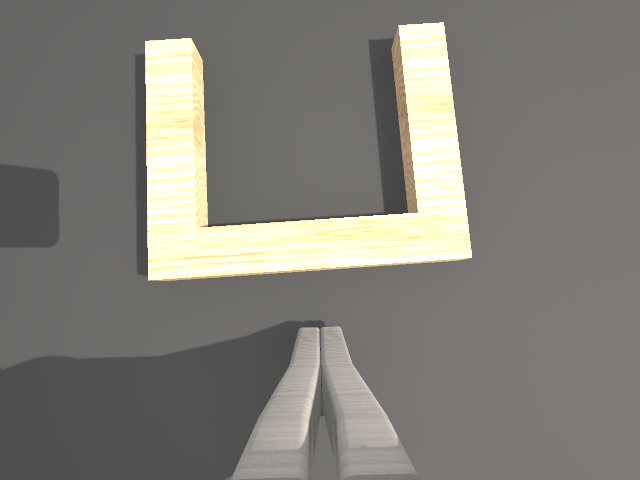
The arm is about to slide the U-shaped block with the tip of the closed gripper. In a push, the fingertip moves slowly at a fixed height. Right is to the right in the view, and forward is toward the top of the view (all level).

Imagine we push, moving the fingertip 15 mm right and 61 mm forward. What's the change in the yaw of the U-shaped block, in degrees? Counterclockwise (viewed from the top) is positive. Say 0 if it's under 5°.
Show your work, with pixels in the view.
The push goes from (320, 349) to (361, 176).
In the view, it goes mostly up.
The center of mass is at (305, 180).
The push's line passes right of the center of mass.
Pushing up, right of the center of mass, turns it counterclockwise.
Answer: 21
